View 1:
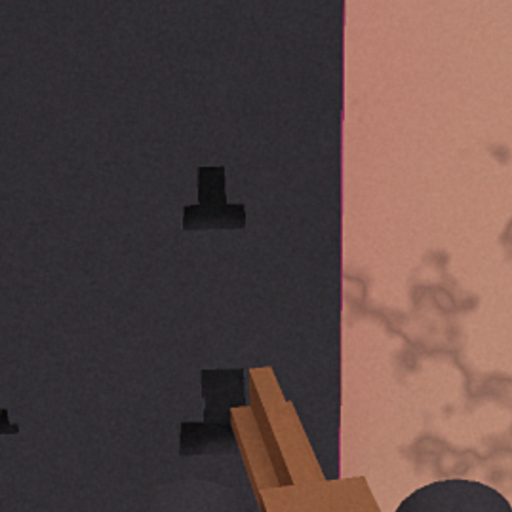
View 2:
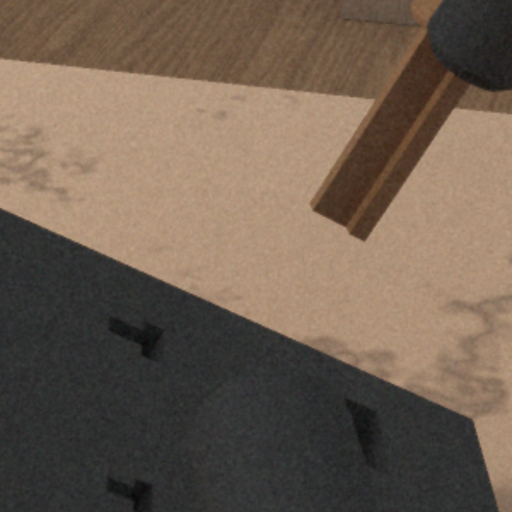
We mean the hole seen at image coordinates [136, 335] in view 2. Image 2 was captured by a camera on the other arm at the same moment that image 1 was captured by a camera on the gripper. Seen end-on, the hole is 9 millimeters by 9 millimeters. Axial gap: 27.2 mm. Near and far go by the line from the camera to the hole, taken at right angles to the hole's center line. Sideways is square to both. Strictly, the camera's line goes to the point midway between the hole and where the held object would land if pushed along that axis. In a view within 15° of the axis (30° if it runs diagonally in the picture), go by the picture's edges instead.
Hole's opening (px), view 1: (212, 198)
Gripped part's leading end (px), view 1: (260, 395)
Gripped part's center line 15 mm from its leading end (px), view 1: (285, 457)
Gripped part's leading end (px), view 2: (335, 219)
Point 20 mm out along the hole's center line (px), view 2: (204, 229)
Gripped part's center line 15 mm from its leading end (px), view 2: (395, 126)
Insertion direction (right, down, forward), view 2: [-0.42, 0.71, 0.56]
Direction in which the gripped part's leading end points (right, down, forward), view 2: [-0.45, 0.78, 0.43]
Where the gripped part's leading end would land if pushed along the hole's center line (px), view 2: (237, 358)
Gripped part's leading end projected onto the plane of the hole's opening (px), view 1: (254, 308)
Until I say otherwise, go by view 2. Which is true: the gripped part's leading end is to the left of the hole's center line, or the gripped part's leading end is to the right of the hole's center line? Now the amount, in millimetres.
14 mm right
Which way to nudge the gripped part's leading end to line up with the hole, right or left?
Left
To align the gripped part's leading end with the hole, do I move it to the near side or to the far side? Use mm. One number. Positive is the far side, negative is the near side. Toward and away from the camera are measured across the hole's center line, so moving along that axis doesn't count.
-11
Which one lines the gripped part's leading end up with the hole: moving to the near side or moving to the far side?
Near side
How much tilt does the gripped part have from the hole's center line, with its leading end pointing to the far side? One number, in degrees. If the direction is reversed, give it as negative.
-9
